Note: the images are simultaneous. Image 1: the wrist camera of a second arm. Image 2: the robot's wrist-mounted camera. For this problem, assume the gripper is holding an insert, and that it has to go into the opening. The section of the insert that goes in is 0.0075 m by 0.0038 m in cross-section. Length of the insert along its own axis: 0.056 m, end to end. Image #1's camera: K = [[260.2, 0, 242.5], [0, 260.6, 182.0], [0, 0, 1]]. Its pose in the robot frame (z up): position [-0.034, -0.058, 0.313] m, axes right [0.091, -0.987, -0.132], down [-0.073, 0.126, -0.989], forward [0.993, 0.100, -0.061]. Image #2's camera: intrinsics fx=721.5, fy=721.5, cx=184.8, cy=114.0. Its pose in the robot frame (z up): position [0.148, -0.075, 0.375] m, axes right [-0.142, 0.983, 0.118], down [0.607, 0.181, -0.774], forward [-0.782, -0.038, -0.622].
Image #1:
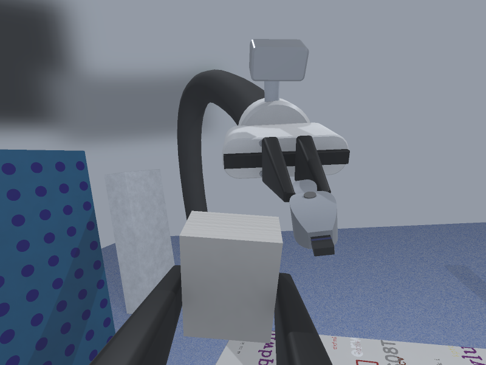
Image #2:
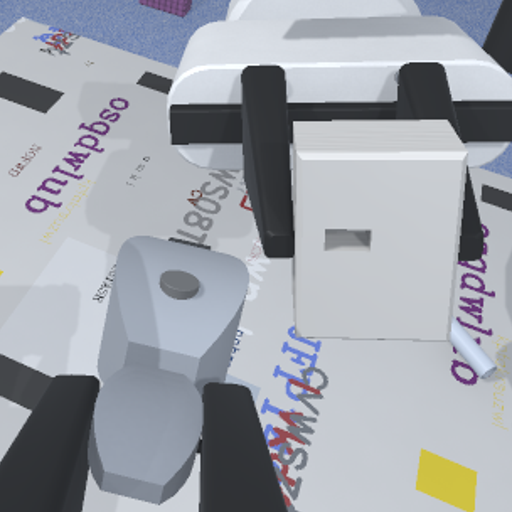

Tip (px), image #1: (324, 251)
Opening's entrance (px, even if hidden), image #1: (247, 255)
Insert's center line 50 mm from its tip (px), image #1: (303, 187)
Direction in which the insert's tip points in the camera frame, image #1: [-0.06, 0.46, -0.89]
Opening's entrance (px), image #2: (347, 240)
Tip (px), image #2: (188, 250)
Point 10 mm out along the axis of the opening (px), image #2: (354, 271)
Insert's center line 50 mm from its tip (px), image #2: (141, 446)
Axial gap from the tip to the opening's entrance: 4.8 mm
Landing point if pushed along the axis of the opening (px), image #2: (191, 236)
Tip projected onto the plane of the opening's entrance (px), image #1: (327, 260)
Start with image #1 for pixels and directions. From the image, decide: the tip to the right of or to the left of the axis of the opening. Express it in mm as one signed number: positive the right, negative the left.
+27.3
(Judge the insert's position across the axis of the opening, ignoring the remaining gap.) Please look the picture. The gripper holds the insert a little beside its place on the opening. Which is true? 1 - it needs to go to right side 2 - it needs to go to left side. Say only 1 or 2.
2
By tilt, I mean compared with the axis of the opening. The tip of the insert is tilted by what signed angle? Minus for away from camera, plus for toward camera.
-6°
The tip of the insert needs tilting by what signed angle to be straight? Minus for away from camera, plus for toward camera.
+6°
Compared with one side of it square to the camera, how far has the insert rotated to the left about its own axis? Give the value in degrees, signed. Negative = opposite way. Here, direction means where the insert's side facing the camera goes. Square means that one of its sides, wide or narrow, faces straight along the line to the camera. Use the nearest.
-10
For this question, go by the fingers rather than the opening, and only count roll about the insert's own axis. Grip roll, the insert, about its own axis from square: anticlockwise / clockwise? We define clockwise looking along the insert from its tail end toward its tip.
Clockwise
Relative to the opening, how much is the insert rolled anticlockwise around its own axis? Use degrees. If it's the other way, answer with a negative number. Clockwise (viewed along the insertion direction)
-13
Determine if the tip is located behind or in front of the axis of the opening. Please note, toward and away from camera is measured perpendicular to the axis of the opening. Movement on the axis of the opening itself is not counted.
Behind
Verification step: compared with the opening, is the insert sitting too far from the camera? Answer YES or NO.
YES
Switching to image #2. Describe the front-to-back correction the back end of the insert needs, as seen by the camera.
Leaning away from the camera
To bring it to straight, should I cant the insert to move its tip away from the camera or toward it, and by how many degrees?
Tip toward the camera, 6°
